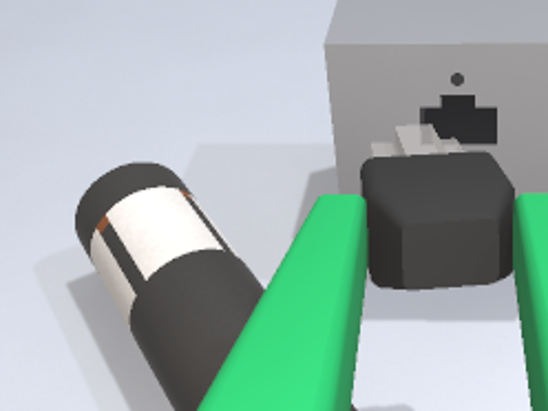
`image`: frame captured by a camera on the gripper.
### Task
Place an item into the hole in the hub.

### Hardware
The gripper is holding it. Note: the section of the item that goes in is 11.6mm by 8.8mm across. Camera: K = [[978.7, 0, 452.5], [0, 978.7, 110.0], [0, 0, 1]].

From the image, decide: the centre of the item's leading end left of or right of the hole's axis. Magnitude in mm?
left, 6.0 mm
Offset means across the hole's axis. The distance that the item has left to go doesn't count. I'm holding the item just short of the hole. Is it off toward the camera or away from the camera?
It's off toward the camera.
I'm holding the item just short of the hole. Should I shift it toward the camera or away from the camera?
I should shift it away from the camera.
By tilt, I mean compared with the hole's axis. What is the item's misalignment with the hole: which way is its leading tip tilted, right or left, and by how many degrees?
Left, 10 degrees
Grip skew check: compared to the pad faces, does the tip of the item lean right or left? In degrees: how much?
left, 8°
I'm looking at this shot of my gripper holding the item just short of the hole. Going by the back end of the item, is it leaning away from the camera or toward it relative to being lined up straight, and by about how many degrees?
Toward the camera, 19°
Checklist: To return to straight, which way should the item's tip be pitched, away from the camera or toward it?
The tip should be pitched 19° toward the camera.
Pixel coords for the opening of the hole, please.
(458, 125)
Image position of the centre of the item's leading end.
(413, 163)
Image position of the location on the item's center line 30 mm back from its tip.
(447, 245)
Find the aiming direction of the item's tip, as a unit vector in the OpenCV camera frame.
[-0.16, -0.24, 0.96]
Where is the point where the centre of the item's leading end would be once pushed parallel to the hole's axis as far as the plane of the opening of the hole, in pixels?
(422, 90)
